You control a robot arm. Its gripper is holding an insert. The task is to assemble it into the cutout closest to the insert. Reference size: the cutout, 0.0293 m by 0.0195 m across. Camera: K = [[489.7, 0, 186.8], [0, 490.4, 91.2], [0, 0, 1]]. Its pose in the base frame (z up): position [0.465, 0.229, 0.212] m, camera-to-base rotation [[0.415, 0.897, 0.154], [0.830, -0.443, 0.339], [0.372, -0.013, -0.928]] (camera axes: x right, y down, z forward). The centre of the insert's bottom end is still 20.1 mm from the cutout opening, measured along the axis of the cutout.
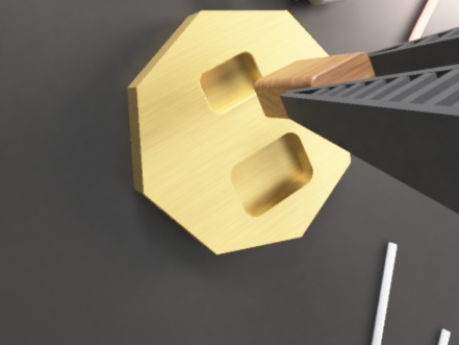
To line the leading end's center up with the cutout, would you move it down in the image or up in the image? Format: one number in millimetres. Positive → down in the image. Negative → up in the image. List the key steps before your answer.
Leading end at [283, 88], cutout at [232, 82]
Gap along the axis ≈ 20.1 mm
Pushed straight in, it lands at [259, 89]
Its miss has a component of 8.5 px down in the image
Scale that way ≈ 2.2 px/mm
Offset = 8.5 / 2.2 = 3.9 mm
Answer: -3.9
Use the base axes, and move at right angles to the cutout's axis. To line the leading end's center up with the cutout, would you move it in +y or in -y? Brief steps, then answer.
Move down in the image ≈ -3.9 mm, along [0.92, -0.40, 0.00]
Move away from the camera ≈ -13.7 mm, along [0.40, 0.92, 0.00]
y: -3.9 × -0.4 + -13.7 × 0.92 = -11.0 mm
Answer: -y
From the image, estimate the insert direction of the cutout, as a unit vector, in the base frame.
[0.00, 0.00, -1.00]
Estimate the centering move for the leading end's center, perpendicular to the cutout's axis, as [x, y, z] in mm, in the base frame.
[-9.0, -11.0, 0.0]
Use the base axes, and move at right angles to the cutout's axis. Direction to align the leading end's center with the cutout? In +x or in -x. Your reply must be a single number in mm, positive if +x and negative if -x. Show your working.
Move down in the image ≈ -3.9 mm, along [0.92, -0.40, 0.00]
Move away from the camera ≈ -13.7 mm, along [0.40, 0.92, 0.00]
x: -3.9 × 0.92 + -13.7 × 0.4 = -9.1 mm
Answer: -9.1
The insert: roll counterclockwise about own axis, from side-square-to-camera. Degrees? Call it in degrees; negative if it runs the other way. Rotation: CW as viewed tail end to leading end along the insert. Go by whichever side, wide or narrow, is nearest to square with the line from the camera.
22
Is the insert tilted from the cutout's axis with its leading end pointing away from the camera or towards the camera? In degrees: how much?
0°
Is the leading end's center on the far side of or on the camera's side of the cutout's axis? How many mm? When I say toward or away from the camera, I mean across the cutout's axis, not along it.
13.7 mm to the far side
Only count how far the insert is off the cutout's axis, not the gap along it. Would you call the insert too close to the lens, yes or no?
No
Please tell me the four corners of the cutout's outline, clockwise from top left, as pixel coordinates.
[196, 76], [249, 49], [266, 87], [215, 116]
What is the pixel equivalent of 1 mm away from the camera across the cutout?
2.0
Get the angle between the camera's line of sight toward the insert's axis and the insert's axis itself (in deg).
33
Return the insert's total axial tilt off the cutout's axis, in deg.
0
